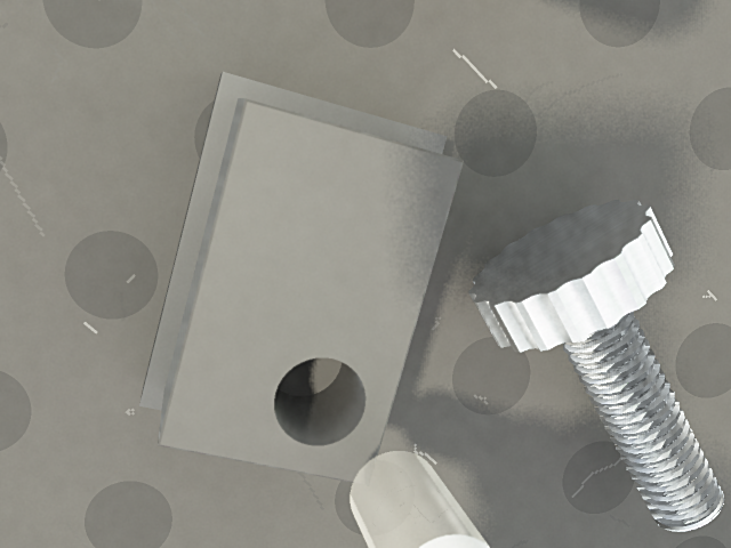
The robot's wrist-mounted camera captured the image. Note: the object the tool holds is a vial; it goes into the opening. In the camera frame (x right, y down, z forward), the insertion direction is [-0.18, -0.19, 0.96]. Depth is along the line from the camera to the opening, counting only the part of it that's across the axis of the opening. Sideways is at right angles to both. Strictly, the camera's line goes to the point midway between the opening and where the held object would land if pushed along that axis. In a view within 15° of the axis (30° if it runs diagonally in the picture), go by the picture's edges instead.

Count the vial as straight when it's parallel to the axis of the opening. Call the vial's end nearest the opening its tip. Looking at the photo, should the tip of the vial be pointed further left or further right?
It should be pointed further right.
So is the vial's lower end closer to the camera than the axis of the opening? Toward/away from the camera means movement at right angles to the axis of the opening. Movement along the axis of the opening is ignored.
No
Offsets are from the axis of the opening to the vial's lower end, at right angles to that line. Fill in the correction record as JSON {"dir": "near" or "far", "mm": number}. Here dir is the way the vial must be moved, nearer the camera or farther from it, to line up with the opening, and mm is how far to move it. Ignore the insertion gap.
{"dir": "near", "mm": 19}
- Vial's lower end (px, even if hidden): [393, 491]
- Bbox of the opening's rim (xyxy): [274, 357, 365, 445]
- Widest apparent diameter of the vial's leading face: 82 px
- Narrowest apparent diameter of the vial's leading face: 72 px
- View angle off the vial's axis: 29 degrees
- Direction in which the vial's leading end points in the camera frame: [-0.22, -0.20, 0.95]
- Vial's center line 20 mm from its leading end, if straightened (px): [416, 539]
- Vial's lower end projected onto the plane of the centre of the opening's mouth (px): [381, 467]
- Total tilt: 3 degrees
